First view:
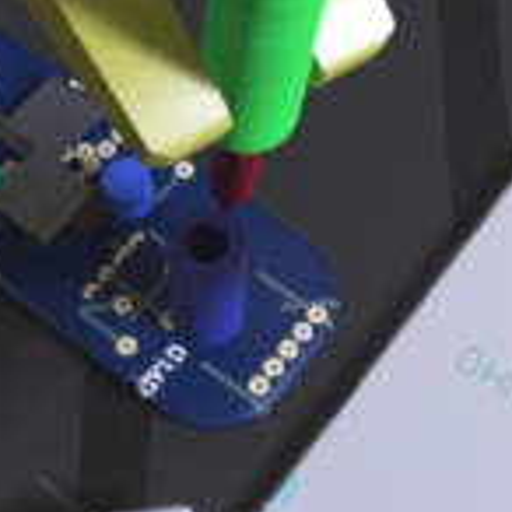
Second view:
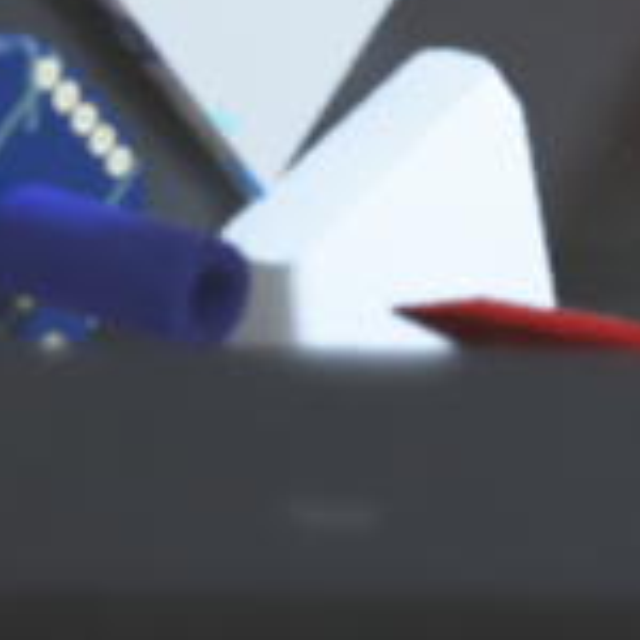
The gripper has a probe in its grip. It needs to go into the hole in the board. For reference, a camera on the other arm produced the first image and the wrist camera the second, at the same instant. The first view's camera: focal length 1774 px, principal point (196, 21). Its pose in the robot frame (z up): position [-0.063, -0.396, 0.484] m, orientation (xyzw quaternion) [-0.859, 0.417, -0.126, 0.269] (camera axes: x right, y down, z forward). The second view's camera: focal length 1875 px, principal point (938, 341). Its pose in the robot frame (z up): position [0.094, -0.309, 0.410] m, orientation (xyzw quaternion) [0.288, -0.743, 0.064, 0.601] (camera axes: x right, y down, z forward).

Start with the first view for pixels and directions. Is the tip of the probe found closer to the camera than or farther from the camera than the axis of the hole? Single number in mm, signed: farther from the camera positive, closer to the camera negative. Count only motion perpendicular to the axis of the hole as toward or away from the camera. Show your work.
The first view: tip at (225, 209), hole at (206, 242)
The second view: tip at (390, 309), hole at (212, 296)
Let g be the gap along the axis, d the offset away from the first view's camera, and s the offset to the right in the first view
s ≈ 1.8 mm
In the first view it looks 2.9 mm out along the axis: 0.46 g + 0.89 d - 0.01 s = 2.9
In the second view it looks 10.3 mm out along the axis: 0.81 g - 0.57 d - 0.16 s = 10.3
Solving: g = 11.3 mm, d = -2.5 mm
Answer: -2.5

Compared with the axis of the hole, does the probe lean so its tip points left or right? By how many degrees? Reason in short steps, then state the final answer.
Tip at (225, 209)
30 mm back along its center line: (254, 59)
If it were straight, that would be at (228, 16)
The difference has a component of 26.3 px right
At about 13.54 px/mm, that's 26.3 / 13.54 = 1.9 mm
Its tail end leans asin(1.9 / 30) = 4° that way, so its tip points left
Answer: Left, 4°

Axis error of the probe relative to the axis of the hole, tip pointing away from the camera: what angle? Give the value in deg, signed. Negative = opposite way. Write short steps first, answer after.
If it were straight, the probe would be seen about 28° from end-on
It's seen about 22° from end-on
Its tail end leans 28 - 22 = 6° closer to the camera, so its tip points farther from the camera
Answer: +6
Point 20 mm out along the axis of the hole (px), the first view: (205, 133)
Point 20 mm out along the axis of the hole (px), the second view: (481, 375)
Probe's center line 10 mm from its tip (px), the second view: (537, 336)
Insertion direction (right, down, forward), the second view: [-0.93, -0.25, 0.27]
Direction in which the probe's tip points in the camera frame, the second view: [-0.97, -0.17, 0.16]
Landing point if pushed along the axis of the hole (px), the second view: (242, 266)
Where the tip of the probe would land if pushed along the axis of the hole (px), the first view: (225, 267)
